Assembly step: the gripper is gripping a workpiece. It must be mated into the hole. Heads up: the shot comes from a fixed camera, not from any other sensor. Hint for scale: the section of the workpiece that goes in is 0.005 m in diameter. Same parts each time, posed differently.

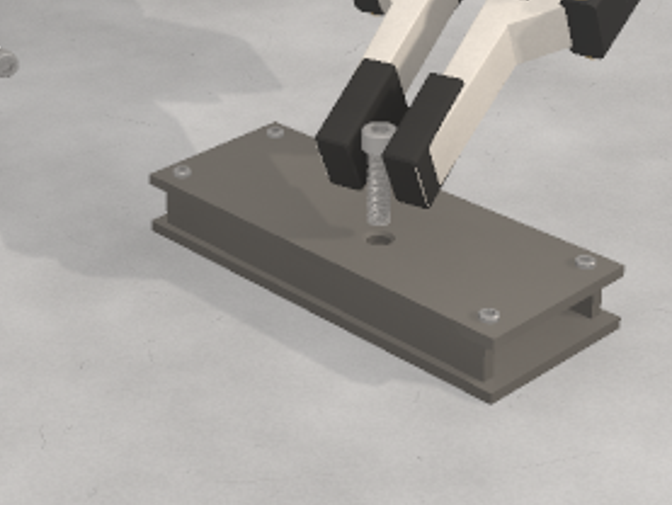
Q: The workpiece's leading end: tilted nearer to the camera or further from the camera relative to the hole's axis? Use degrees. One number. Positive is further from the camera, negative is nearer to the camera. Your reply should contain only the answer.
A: 0
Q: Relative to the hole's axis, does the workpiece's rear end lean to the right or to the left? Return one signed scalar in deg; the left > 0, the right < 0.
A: 0
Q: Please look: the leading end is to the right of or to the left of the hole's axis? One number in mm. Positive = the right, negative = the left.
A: 0
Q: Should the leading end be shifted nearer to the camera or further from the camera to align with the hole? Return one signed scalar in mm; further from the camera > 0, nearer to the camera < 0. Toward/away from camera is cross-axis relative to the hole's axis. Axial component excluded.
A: 0
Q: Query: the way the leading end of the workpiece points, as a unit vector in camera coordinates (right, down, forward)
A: [0.07, 0.93, 0.37]

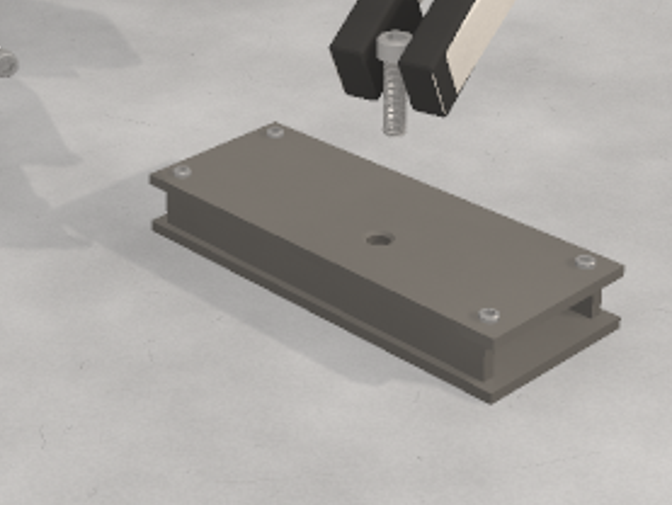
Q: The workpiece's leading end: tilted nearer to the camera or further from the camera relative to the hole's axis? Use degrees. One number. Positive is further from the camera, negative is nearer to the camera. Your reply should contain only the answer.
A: 0
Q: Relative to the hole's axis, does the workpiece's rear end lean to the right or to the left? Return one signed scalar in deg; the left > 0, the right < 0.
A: 0
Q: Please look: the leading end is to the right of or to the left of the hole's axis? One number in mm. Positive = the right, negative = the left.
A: +3
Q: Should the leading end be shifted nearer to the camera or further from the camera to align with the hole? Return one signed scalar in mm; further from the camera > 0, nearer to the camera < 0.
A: -3
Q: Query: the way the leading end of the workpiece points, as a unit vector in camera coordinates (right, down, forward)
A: [0.07, 0.93, 0.37]

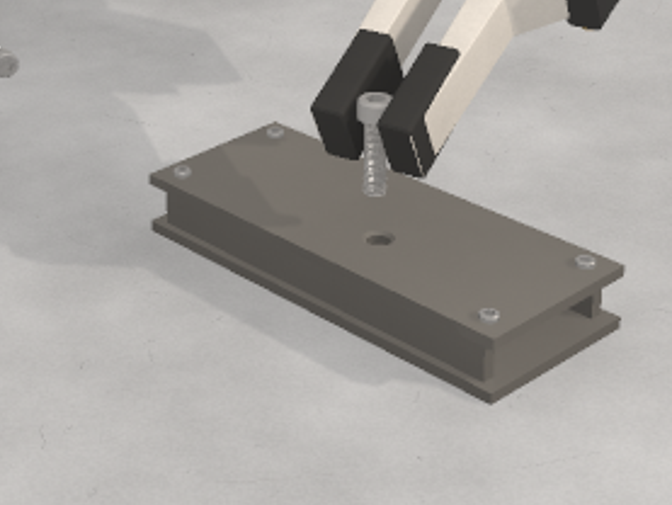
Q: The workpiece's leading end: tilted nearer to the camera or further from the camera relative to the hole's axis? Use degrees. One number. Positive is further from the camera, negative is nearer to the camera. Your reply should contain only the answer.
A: -1
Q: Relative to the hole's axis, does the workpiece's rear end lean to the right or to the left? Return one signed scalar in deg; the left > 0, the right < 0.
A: 0
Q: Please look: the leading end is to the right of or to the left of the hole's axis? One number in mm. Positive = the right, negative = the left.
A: -1
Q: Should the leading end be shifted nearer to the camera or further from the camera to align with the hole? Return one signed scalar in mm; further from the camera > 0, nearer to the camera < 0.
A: -2
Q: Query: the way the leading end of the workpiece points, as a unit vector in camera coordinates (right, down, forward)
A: [0.06, 0.93, 0.36]

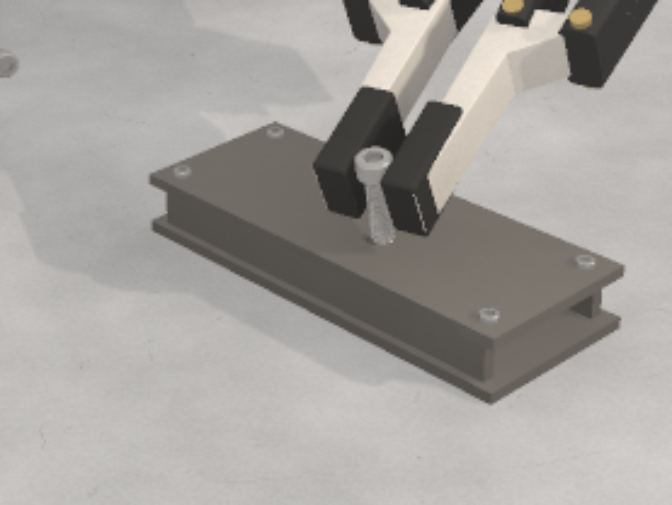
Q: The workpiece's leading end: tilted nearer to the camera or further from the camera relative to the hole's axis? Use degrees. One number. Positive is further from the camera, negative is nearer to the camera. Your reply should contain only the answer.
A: +12
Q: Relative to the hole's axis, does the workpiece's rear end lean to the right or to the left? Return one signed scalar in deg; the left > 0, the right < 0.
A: +6
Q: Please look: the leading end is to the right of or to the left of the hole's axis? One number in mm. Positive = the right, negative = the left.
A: +1
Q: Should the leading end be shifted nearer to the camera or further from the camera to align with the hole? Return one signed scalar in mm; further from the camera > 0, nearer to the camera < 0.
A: +1
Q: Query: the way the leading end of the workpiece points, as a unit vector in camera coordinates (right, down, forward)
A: [0.21, 0.83, 0.52]

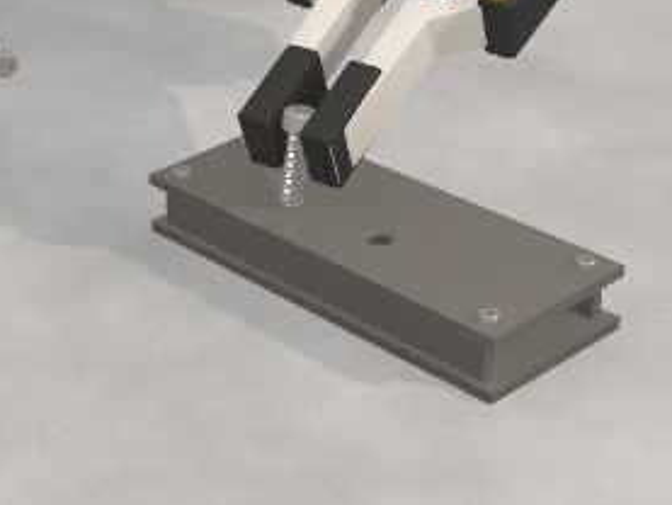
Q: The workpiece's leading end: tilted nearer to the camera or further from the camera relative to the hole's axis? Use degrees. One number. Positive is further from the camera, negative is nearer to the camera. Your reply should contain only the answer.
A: -6
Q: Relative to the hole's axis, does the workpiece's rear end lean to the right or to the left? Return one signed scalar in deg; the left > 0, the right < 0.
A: -6
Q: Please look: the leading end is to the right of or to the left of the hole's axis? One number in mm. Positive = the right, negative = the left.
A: -19
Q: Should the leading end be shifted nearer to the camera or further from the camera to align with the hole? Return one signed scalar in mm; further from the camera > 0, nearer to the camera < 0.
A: -14
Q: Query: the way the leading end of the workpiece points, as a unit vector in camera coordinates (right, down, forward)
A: [-0.06, 0.95, 0.29]

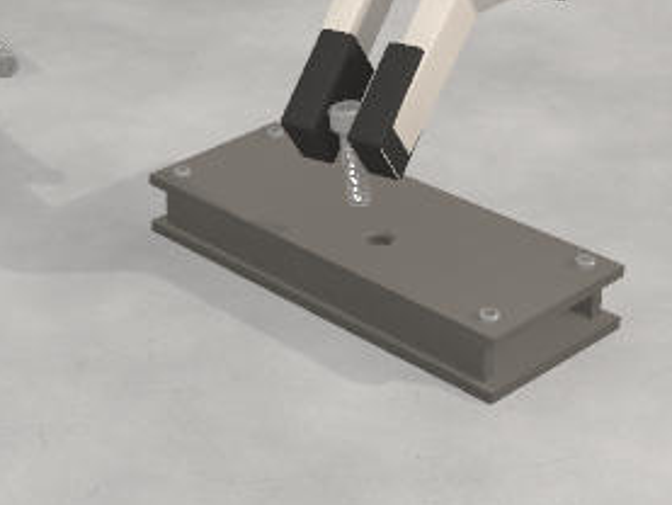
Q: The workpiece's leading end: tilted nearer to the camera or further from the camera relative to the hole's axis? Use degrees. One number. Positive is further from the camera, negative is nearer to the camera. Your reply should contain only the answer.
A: -3
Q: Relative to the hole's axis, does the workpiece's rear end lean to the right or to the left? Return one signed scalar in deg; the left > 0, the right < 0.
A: +8
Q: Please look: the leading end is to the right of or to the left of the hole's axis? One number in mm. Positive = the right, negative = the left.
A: -4
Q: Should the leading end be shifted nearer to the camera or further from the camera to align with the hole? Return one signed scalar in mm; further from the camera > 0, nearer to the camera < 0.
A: +2
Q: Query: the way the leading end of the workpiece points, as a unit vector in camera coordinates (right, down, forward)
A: [0.19, 0.94, 0.29]

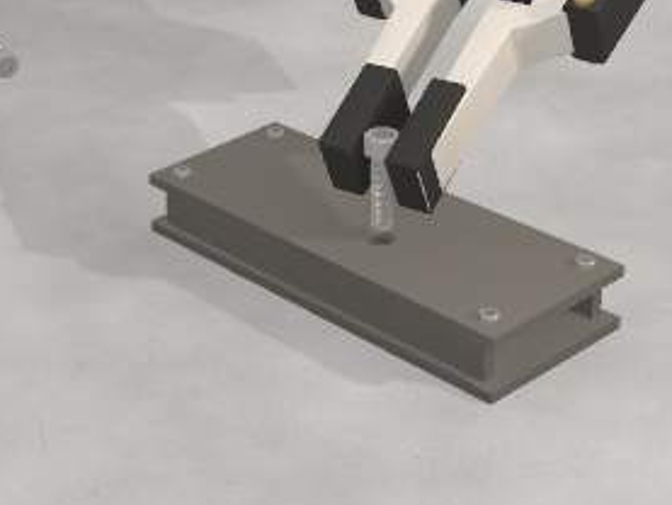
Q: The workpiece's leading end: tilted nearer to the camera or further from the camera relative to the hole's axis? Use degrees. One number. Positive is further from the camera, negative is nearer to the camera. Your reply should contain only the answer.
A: 0
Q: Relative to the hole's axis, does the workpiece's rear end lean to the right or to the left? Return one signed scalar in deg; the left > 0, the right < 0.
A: 0
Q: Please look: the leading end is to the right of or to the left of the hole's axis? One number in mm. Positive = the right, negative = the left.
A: +1
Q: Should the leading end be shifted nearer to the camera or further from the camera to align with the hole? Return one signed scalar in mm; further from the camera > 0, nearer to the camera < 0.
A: -1
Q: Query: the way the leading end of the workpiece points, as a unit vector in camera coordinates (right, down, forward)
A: [0.07, 0.93, 0.36]

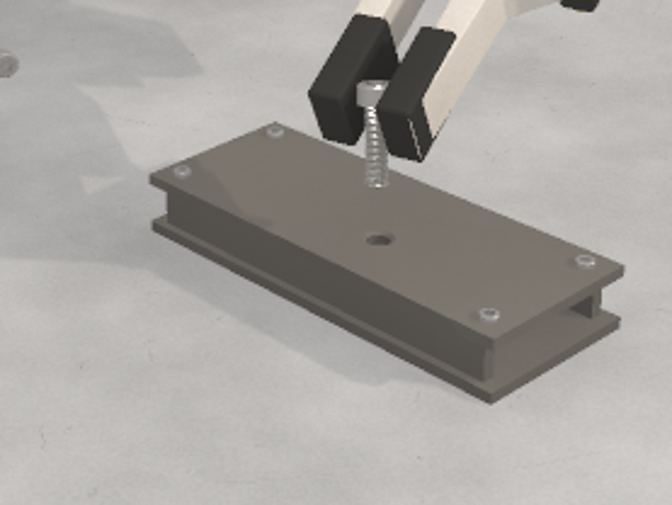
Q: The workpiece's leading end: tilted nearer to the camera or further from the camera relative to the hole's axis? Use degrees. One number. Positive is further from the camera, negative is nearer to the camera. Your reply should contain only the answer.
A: -12
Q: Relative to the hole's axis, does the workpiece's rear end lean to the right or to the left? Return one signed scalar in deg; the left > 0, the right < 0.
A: +2
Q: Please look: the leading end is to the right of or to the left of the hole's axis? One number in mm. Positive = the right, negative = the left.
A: -1
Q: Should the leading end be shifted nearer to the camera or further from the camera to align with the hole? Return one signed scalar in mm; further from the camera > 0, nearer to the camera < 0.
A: +1
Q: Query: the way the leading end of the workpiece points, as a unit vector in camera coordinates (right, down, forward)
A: [0.05, 0.98, 0.17]
